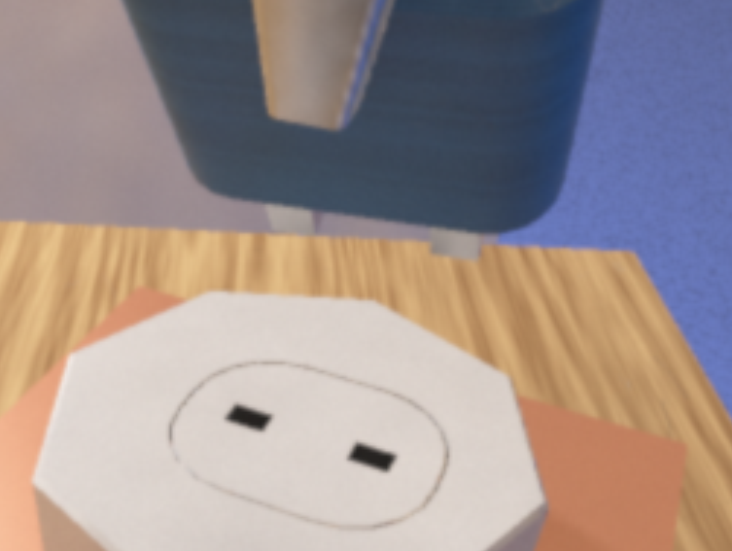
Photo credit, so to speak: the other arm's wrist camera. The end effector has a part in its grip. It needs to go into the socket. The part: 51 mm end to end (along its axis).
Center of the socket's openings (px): [309, 437]
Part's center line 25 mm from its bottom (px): [363, 113]
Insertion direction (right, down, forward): [-0.06, 0.75, 0.66]
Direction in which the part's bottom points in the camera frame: [0.16, 0.32, 0.93]
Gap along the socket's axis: 39.2 mm
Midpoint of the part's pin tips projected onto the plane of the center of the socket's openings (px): [344, 450]
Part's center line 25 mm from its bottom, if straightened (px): [403, 44]
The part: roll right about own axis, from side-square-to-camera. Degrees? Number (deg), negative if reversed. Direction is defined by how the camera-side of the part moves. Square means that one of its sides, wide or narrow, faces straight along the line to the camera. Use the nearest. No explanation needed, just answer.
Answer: -18
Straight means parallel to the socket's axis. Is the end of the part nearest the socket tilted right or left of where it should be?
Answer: right
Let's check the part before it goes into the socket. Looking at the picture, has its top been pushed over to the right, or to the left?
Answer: Left
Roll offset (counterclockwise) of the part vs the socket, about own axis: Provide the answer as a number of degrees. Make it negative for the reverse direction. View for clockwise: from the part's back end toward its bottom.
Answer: 6
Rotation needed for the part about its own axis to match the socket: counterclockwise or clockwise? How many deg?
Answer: Clockwise, 6 degrees
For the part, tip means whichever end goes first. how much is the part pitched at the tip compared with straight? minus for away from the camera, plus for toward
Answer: -31°
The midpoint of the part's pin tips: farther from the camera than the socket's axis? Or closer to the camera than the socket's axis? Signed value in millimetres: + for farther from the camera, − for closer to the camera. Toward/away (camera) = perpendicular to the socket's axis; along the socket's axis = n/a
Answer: -2.2
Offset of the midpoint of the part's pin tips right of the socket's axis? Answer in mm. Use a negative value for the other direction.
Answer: 6.0
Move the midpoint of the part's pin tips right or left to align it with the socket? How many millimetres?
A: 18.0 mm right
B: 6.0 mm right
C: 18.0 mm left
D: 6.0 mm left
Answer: D
